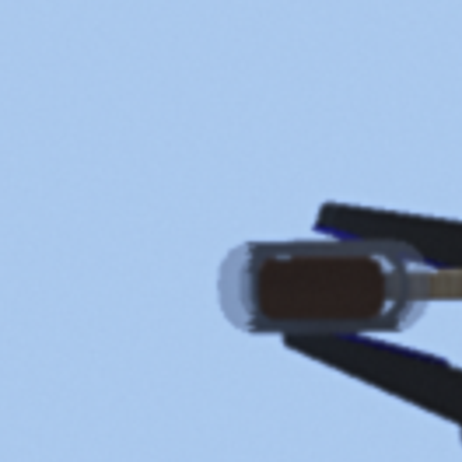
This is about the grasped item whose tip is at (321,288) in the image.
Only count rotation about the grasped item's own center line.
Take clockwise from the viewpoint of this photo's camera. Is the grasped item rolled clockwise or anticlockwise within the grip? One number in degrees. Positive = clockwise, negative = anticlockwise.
-17
